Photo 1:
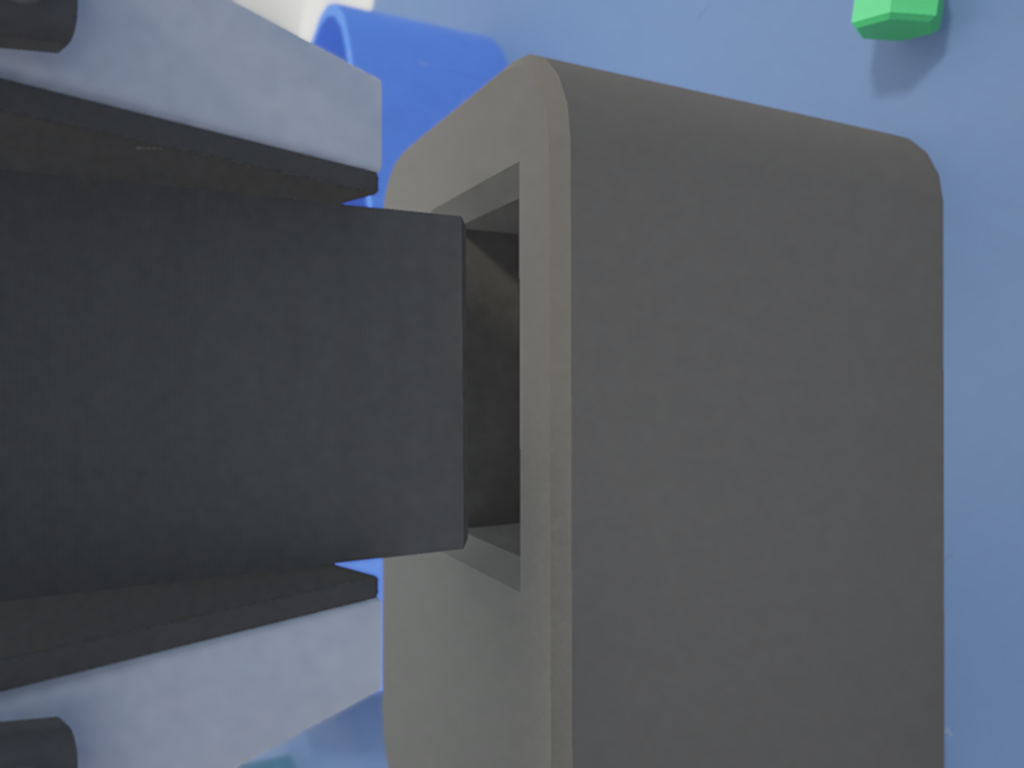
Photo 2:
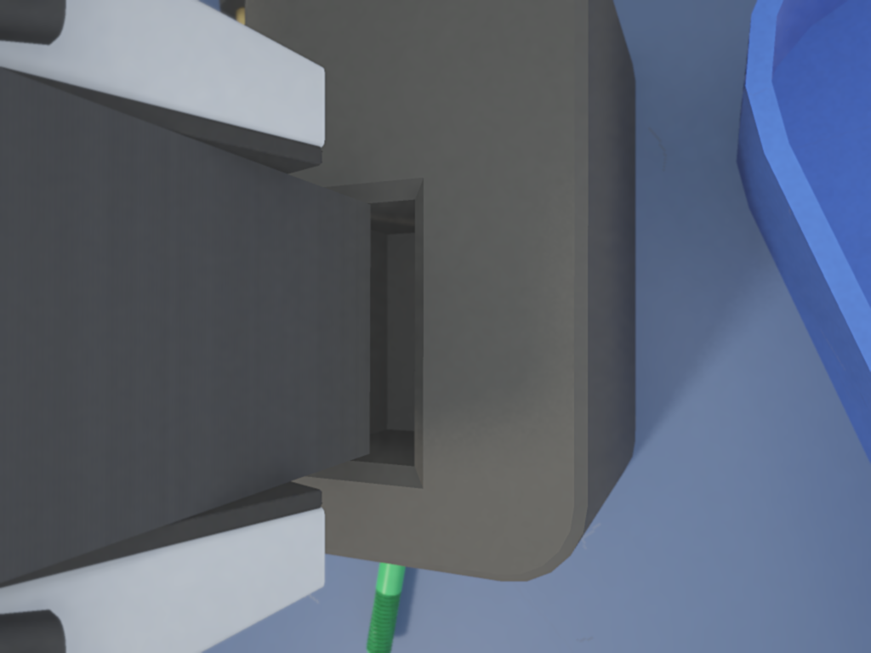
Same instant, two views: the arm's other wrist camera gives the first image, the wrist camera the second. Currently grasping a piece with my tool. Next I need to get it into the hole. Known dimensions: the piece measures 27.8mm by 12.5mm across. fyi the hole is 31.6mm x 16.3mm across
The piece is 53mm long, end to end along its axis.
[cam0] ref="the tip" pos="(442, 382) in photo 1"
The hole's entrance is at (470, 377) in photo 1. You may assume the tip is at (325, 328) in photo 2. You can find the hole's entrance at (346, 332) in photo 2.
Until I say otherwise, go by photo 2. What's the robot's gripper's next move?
It's lined up and straight, so guide it straight in.
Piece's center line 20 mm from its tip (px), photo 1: (207, 384)
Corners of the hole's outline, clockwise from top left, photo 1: (437, 226), (508, 190), (509, 563), (438, 531)
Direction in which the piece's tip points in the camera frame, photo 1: [0.89, -0.01, 0.46]
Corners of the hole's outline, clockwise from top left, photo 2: (290, 206), (407, 196), (407, 469), (289, 458)
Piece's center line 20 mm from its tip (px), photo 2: (201, 327)
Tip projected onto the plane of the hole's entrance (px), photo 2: (339, 328)
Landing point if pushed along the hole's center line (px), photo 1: (474, 382)
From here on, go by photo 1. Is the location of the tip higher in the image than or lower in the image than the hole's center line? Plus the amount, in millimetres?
0.4 mm lower
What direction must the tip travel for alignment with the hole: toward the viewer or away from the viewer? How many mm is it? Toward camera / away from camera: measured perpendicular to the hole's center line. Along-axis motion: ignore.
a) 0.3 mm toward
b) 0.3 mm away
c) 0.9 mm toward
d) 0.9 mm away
d
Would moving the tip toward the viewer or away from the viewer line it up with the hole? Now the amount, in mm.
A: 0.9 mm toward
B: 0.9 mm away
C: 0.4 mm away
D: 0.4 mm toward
B
